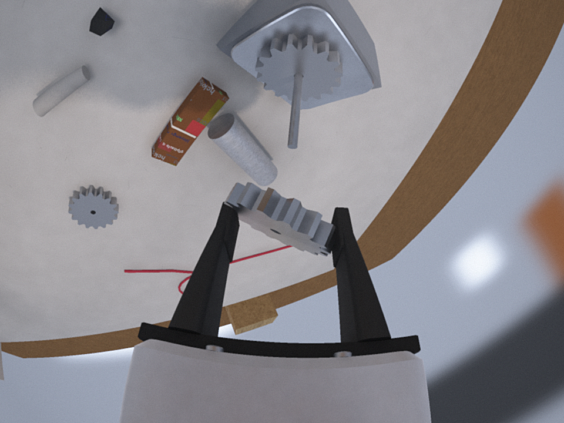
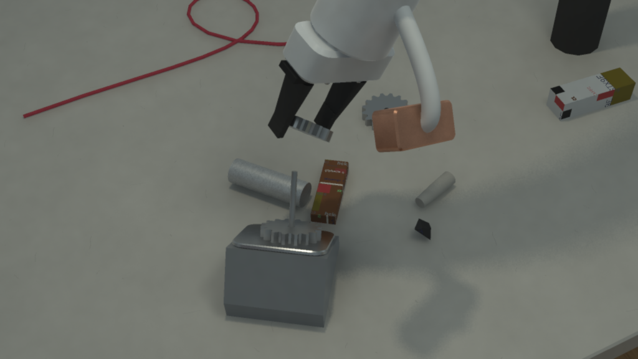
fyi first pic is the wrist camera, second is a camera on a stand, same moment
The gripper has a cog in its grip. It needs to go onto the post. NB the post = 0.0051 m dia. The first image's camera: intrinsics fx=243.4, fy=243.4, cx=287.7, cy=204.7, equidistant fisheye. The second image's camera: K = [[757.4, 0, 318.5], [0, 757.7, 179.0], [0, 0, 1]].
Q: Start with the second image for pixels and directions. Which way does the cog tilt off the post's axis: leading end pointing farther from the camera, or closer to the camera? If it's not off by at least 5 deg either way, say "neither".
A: closer
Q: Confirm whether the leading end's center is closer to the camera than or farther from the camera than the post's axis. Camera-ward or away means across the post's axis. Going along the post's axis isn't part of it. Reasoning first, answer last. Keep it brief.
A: The second image: leading end at x=300, y=130, post at x=294, y=171
The first image: leading end at x=284, y=213, post at x=292, y=146
Let g be the gap along the axis, d the offset away from the second image's camera, and s the offset to the right in the second image
s ≈ 2.9 mm
In the second image it looks 34.4 mm out along the axis: 0.98 g + 0.19 d = 34.4
In the first image it looks -1.0 mm across the axis (right is positive): -0.66 d - 0.75 s = -1.0
Solving: g = 35.4 mm, d = -1.8 mm
Answer: closer
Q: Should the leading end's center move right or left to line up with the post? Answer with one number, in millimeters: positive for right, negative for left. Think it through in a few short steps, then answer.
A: Leading end at x=300, y=130, post at x=294, y=171
Gap along the axis ≈ 35.3 mm
Pushed straight on, it lands at x=298, y=171
Its miss has a component of 3.4 px right
Scale that way ≈ 1.17 px/mm
Offset = 3.4 / 1.17 = 2.9 mm
Answer: -2.9
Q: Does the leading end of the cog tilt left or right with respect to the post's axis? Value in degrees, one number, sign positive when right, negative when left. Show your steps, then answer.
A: Leading end at x=300, y=130
10 mm back along its center line: x=304, y=119
If it were straight, that would be at x=301, y=118
The difference has a component of 3.8 px right
At about 1.19 px/mm, that's 3.8 / 1.19 = 3.2 mm
Its tail end leans asin(3.2 / 10) = 19° that way, so its leading end points left
Answer: -19
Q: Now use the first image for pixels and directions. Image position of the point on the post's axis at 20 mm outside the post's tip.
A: x=289, y=183
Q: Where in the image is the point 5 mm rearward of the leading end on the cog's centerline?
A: x=279, y=223
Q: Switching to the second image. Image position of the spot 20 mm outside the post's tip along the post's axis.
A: x=295, y=148
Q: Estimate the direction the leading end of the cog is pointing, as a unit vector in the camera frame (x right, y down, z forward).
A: [-0.38, 0.93, 0.02]
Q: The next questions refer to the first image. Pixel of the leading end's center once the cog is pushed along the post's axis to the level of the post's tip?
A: x=290, y=143
